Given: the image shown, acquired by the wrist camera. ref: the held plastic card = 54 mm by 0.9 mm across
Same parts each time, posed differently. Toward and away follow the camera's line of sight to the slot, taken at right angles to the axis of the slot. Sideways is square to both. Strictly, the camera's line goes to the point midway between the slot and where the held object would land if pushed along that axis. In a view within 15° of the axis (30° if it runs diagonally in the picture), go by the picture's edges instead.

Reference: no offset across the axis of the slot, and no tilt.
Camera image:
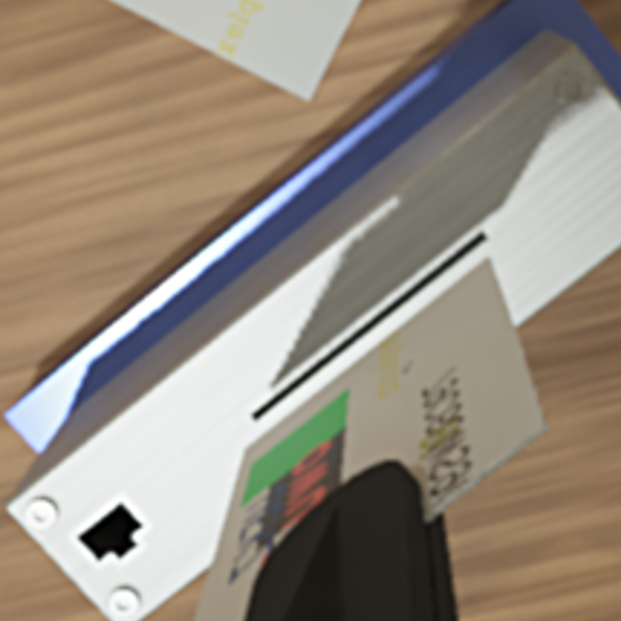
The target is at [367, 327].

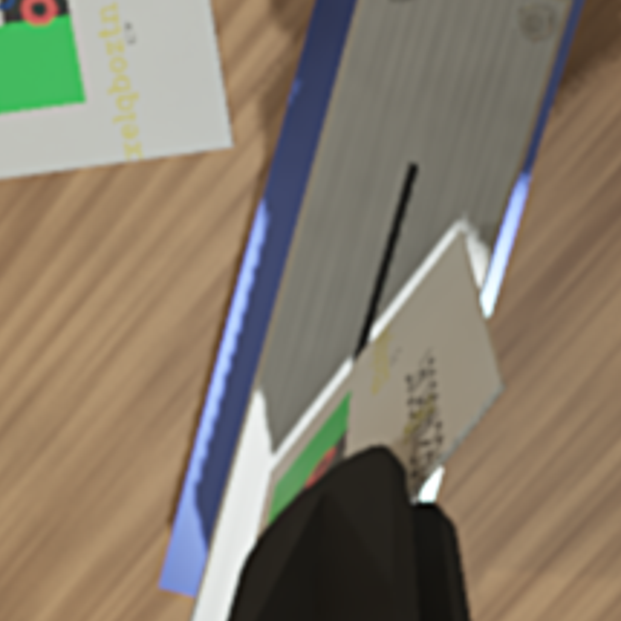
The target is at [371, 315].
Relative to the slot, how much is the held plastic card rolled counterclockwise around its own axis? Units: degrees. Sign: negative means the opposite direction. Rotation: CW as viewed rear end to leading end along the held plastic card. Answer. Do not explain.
-21

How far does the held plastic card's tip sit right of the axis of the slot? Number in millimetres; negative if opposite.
-0.8

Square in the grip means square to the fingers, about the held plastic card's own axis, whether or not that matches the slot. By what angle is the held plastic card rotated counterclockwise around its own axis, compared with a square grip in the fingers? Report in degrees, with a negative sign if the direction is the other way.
14

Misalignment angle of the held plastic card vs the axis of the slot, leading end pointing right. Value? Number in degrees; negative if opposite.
0

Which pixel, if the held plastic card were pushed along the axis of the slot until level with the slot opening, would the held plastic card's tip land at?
[365, 346]

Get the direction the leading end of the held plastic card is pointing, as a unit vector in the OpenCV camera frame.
[0.00, -0.21, 0.98]

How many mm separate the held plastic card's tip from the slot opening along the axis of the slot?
Hard to tell from nearly end-on: about 0 to 13 mm. A look from the side would help.

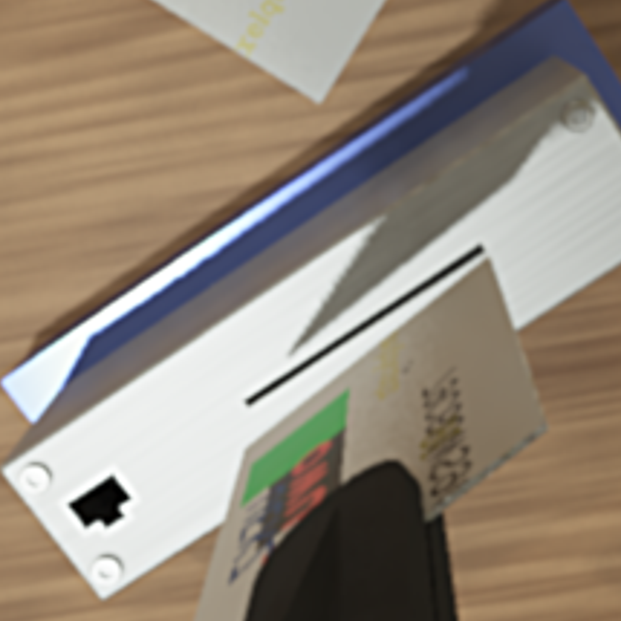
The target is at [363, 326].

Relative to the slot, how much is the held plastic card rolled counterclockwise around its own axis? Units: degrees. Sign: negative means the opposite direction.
5

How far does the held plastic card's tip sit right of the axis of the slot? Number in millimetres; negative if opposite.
1.0

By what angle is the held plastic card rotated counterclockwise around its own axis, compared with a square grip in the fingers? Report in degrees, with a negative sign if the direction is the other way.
0

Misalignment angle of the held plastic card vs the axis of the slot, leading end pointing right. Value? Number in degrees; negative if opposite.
0

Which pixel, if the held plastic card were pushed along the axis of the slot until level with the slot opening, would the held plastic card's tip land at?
[368, 312]

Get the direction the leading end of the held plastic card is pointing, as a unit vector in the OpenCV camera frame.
[0.00, -0.21, 0.98]

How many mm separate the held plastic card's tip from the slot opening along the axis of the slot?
28.3 mm

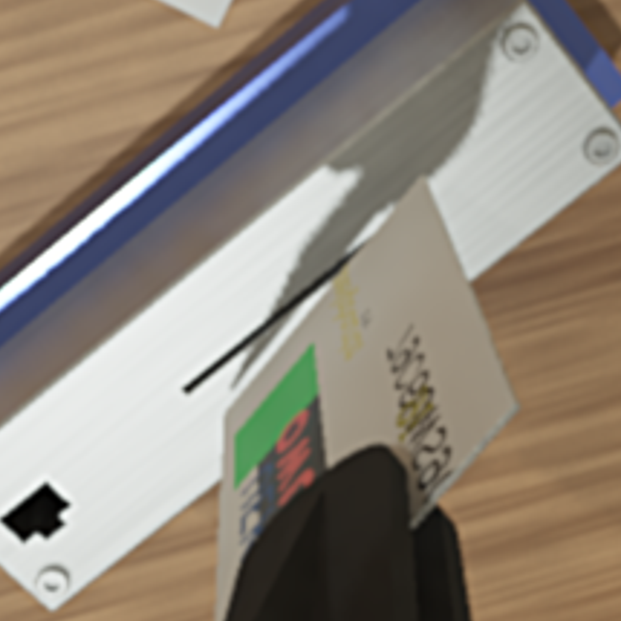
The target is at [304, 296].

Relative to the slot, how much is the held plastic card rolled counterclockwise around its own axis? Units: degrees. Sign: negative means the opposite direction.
12

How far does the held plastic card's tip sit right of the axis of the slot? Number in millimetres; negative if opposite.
3.0

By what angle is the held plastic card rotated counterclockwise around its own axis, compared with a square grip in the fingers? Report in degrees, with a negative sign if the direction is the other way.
12

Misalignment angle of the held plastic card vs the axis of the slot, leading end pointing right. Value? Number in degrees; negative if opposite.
1

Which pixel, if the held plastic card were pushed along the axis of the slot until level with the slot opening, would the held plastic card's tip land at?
[320, 284]

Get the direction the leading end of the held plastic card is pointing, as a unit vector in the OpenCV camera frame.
[-0.09, -0.33, 0.94]

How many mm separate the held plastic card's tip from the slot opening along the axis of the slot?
6.1 mm

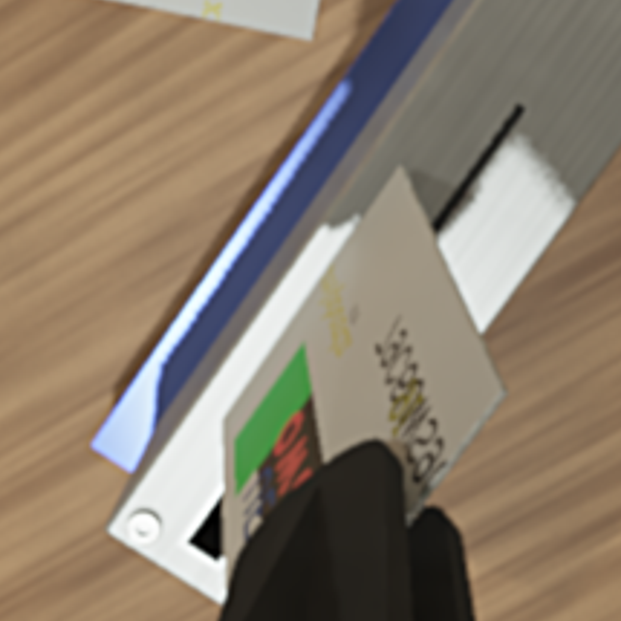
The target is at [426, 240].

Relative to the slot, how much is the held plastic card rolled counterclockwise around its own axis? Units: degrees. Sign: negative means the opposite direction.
1

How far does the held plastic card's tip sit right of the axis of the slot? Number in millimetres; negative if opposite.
-19.5

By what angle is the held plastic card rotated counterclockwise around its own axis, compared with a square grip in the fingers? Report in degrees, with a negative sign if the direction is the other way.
16

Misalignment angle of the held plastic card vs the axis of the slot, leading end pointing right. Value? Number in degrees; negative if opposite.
-7

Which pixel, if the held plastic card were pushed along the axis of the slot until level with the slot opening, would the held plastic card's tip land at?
[310, 294]

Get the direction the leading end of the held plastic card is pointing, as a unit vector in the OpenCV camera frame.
[-0.12, -0.33, 0.94]

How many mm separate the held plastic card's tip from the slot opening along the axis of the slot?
Hard to tell from nearly end-on: about 0 to 10 mm. A look from the side would help.

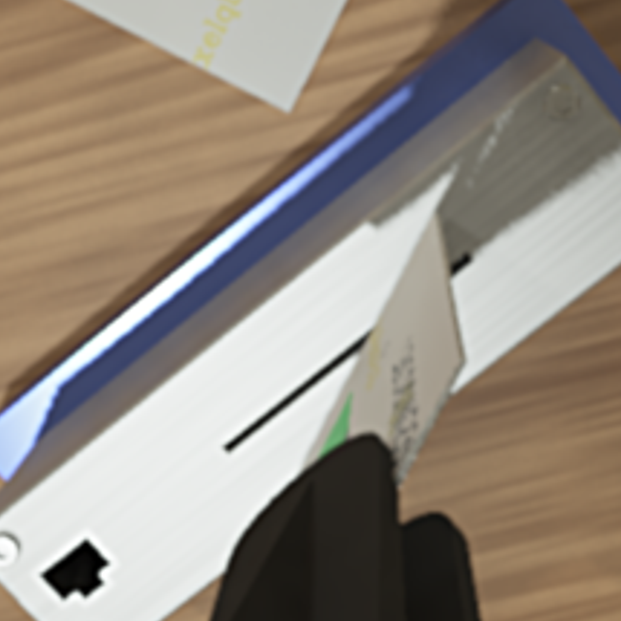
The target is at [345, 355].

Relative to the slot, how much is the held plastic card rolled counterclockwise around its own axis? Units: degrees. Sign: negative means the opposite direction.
24

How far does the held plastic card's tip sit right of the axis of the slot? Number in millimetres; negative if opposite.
3.0

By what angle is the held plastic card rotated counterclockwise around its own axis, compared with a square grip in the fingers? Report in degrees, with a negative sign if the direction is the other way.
24

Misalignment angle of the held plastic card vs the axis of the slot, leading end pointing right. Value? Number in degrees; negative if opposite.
0

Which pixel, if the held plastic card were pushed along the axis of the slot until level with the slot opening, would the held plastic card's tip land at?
[364, 347]

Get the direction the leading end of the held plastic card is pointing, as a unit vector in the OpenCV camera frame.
[0.00, -0.21, 0.98]

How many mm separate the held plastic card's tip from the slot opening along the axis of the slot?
2.7 mm

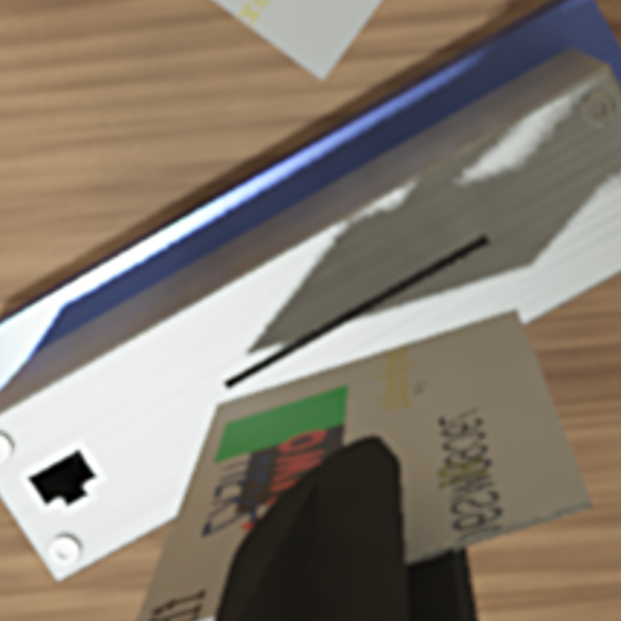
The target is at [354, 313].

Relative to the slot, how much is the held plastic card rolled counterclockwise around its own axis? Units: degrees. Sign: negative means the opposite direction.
-12

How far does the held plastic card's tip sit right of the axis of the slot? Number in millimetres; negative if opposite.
2.3

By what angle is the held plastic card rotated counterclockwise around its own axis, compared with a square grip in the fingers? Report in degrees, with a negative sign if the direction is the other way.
-21

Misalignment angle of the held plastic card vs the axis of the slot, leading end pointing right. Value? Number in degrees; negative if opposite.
0

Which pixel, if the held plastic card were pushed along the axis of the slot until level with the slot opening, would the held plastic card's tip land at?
[367, 333]

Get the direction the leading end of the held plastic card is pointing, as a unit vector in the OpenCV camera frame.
[0.00, -0.20, 0.98]

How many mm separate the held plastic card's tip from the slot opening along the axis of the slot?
Hard to tell from nearly end-on: about 0 to 25 mm. A look from the side would help.

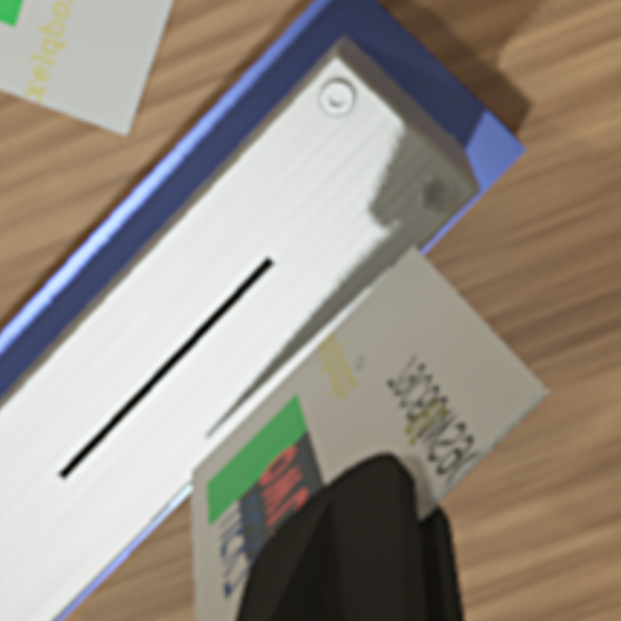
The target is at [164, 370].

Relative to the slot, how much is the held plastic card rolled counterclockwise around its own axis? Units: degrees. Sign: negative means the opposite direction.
-2

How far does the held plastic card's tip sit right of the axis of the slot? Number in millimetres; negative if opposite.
21.8

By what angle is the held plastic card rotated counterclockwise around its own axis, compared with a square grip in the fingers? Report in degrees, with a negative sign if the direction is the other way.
5

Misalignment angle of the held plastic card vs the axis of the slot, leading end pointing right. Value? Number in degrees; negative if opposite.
-8

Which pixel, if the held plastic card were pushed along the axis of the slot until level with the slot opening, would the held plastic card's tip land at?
[305, 351]

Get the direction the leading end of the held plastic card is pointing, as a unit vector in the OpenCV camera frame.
[-0.15, -0.18, 0.97]

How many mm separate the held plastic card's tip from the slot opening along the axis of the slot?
5.4 mm
